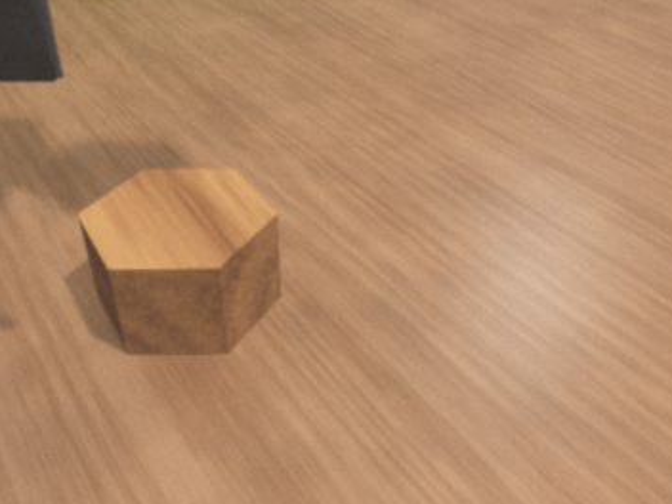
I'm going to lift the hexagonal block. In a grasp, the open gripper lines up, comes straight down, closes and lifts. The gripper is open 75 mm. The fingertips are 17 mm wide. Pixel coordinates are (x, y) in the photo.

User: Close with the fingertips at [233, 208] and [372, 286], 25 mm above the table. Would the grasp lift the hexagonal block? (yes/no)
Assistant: no
